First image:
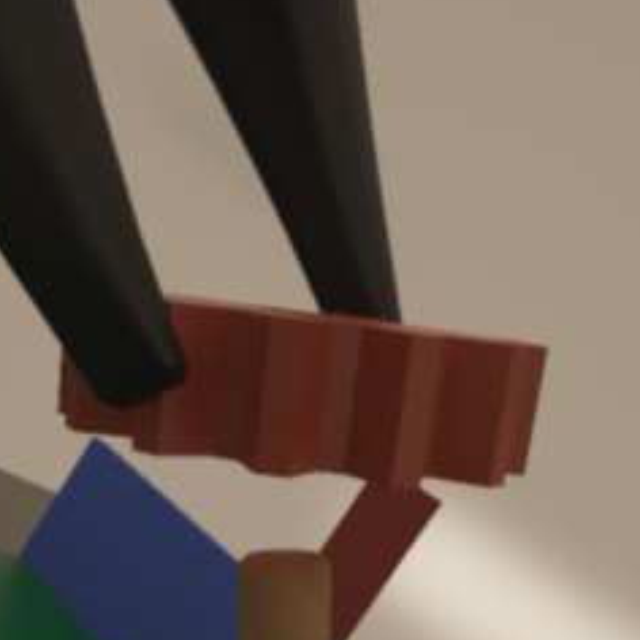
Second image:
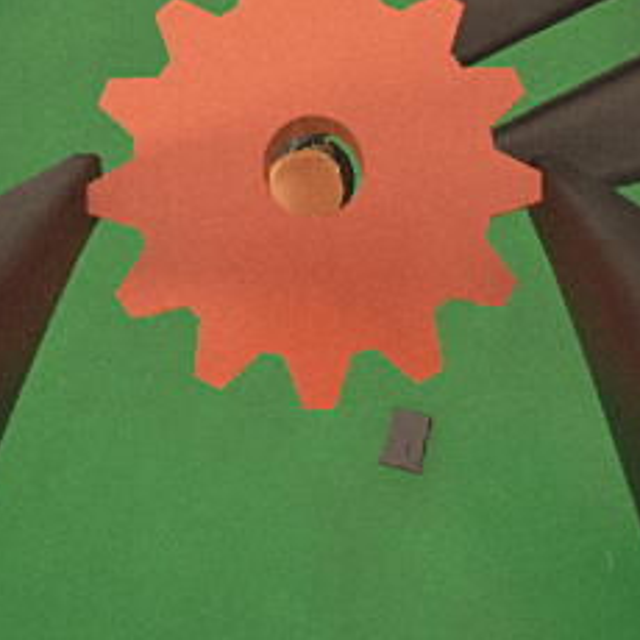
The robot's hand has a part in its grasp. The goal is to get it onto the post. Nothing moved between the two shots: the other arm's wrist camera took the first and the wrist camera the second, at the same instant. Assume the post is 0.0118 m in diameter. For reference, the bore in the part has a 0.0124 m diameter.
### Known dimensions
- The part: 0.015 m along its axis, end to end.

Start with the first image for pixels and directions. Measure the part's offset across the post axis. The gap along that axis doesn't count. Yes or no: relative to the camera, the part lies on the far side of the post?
No

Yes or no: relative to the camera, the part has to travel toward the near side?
No

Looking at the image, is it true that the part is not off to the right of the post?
No

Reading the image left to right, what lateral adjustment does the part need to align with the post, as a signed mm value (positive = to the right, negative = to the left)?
-1 mm

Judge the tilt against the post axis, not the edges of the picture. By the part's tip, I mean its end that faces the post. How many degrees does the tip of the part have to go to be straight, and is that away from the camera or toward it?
3°, toward the camera

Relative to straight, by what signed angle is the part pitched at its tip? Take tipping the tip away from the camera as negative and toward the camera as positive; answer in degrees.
-3°

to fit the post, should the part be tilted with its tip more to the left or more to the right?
right

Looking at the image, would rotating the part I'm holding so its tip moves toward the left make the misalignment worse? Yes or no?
Yes
